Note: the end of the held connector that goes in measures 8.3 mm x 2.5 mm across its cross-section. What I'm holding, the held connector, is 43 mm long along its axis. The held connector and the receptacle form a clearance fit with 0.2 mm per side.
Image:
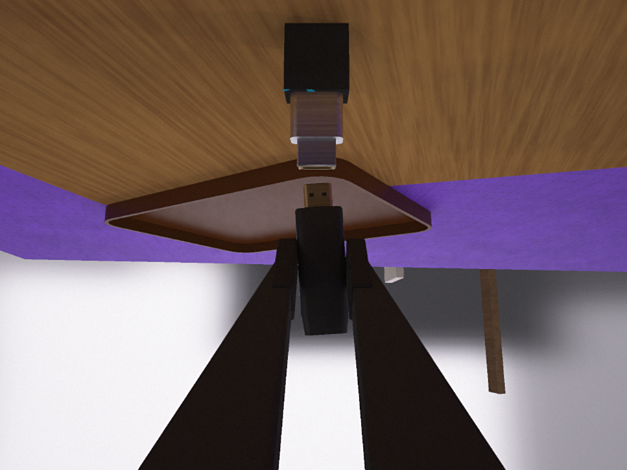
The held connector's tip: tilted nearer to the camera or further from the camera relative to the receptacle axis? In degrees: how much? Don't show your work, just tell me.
0°

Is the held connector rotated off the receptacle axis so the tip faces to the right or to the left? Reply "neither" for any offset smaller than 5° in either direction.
neither

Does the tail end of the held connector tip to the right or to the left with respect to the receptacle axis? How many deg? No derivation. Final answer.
Right, 3°

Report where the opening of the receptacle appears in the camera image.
(316, 167)

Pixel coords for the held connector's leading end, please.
(317, 183)

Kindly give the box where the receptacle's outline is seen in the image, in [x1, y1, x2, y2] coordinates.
[302, 166, 331, 168]

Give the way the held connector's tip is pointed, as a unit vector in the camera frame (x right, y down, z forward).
[-0.06, -1.00, 0.06]

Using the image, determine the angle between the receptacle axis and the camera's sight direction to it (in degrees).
80°

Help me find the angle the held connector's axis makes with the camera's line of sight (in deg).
82°

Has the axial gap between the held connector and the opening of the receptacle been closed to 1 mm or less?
No

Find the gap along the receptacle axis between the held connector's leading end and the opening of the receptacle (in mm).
4.7 mm

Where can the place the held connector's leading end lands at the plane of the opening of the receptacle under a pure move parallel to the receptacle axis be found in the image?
(317, 167)

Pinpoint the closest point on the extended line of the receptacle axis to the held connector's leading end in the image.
(316, 183)
